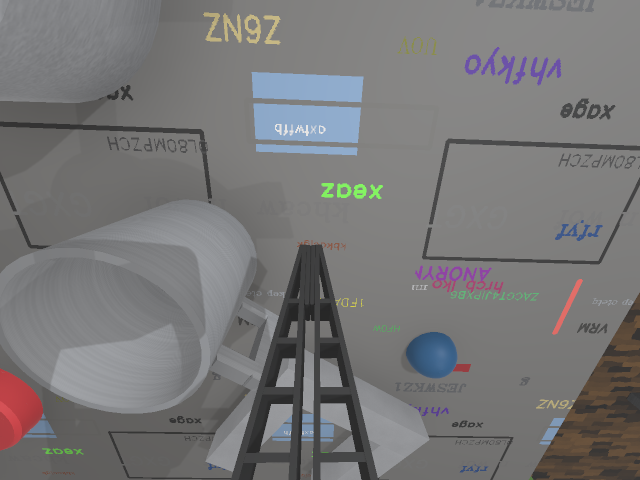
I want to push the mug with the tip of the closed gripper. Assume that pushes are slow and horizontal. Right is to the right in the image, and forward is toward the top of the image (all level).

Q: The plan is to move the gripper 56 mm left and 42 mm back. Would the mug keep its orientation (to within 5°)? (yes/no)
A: no

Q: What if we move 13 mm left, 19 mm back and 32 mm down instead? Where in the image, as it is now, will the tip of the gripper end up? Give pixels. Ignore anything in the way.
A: [292, 261]

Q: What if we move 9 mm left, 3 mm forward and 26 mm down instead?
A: [296, 232]

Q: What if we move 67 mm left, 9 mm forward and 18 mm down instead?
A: [182, 224]
